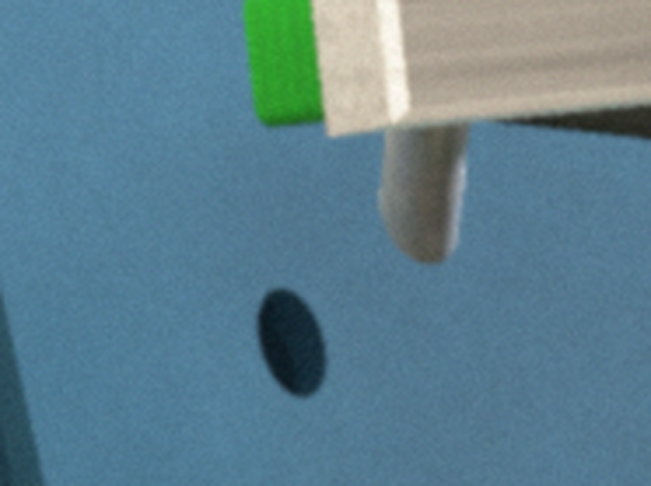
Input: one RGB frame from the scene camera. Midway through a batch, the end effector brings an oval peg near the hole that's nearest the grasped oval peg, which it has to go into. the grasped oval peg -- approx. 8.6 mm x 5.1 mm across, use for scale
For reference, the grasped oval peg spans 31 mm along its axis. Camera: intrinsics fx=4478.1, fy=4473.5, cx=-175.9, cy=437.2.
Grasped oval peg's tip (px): (418, 215)
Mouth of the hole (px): (291, 342)
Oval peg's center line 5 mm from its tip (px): (423, 171)
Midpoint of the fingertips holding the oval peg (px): (414, 45)
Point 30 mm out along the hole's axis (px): (449, 197)
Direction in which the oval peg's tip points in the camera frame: [0.05, 0.55, 0.83]
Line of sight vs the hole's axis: 29.5 deg
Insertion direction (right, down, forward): [-0.27, 0.32, 0.91]
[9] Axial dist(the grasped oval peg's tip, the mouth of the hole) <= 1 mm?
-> No
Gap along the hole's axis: 28.3 mm
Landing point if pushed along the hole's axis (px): (272, 351)
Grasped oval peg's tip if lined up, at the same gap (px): (440, 206)
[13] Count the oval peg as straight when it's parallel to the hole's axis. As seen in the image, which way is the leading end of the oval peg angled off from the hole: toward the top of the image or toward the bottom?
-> bottom
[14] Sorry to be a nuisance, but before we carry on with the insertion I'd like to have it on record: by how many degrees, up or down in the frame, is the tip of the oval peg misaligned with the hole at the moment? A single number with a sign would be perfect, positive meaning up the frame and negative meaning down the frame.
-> -14.6°
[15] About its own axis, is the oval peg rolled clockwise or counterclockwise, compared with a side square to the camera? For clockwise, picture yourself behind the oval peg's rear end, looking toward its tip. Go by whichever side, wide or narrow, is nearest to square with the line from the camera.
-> Counterclockwise
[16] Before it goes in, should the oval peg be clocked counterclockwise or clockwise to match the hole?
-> counterclockwise
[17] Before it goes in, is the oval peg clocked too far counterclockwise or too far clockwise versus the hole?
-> clockwise
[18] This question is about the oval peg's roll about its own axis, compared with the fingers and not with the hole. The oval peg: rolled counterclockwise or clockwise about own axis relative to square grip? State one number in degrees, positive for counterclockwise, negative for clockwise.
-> -7.7
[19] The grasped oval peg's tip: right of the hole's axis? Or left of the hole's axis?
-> Left
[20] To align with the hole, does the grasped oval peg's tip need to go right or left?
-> Right
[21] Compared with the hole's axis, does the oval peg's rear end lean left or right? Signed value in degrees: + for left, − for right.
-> 18.0
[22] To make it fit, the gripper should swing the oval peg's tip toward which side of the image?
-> Left
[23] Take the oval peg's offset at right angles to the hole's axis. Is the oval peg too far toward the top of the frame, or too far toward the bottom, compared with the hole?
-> Too far toward the bottom
